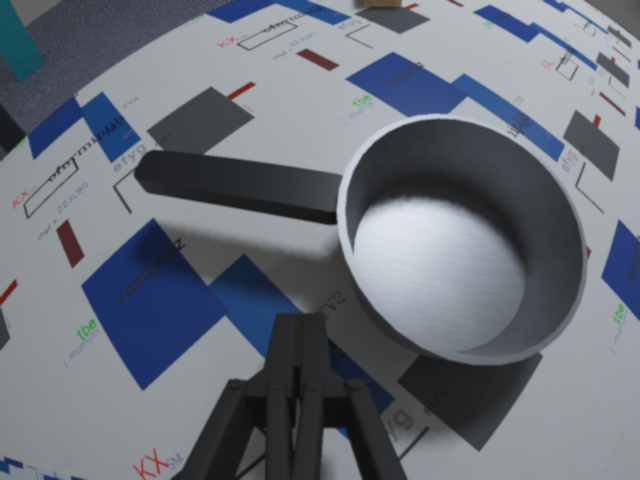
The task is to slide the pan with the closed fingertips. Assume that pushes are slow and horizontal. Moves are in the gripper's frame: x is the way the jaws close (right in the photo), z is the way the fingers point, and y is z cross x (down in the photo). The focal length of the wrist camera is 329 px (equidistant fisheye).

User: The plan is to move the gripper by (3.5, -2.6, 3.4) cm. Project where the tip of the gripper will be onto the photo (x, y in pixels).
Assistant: (368, 247)

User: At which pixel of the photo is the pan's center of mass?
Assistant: (443, 243)

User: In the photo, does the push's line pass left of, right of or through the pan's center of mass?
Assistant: Left of it

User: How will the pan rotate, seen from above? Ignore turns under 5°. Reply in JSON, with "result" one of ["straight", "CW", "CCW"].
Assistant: {"result": "CW"}
